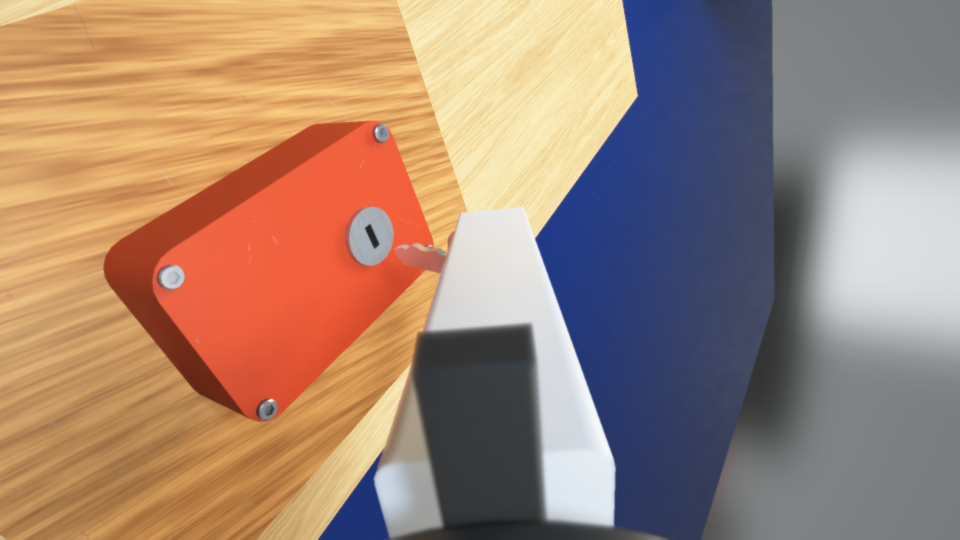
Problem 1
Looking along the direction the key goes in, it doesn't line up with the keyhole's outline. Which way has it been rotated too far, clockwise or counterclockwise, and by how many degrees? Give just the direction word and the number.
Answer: clockwise 10

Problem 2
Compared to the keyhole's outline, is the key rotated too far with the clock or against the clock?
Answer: with

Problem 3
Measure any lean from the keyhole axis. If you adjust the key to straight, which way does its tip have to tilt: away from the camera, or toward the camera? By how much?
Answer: Away from the camera, 4 degrees

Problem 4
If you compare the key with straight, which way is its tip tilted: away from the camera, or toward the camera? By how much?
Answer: Toward the camera, 4 degrees

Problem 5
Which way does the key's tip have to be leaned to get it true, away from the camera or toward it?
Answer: Away

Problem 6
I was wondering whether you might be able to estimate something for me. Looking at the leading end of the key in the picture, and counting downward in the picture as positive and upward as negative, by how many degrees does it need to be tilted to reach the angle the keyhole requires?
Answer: +4°

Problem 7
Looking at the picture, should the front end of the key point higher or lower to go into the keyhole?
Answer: lower

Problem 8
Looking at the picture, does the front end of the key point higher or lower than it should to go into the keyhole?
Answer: higher

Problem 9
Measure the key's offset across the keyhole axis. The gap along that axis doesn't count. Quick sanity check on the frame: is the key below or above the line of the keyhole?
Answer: Below

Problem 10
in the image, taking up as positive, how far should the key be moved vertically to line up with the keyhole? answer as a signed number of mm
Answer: +3.6 mm

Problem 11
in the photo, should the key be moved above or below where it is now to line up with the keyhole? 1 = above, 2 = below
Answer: 1
